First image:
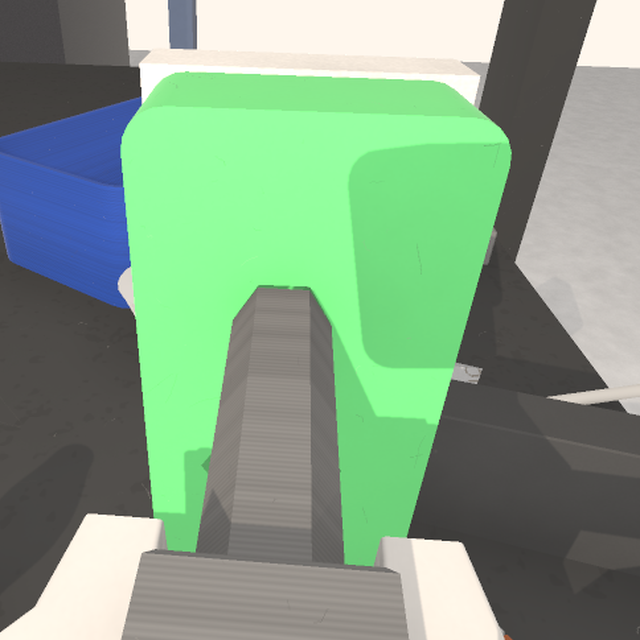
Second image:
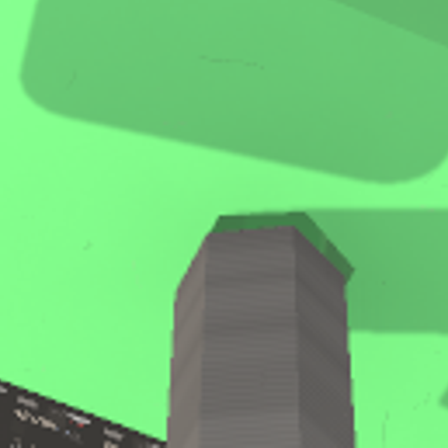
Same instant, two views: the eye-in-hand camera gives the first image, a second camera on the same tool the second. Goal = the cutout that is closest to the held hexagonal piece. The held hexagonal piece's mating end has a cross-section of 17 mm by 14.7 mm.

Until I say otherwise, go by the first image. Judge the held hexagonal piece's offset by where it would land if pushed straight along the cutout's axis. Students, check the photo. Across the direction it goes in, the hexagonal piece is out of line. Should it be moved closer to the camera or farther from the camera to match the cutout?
Farther

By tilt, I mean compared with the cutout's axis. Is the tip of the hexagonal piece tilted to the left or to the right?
The tip is tilted to the right.

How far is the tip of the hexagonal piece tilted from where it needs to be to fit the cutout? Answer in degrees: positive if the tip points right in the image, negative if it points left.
+3°

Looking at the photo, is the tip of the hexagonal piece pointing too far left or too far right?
It's pointing too far right.

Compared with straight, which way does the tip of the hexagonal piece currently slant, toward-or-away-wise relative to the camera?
Toward the camera
